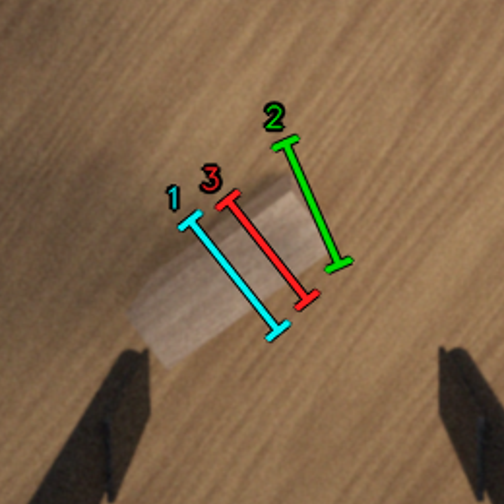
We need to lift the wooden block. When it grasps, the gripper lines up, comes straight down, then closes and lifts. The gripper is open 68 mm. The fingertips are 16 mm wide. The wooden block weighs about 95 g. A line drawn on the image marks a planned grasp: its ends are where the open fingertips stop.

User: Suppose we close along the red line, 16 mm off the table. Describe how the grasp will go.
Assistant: It's held firmly, and lifts cleanly.
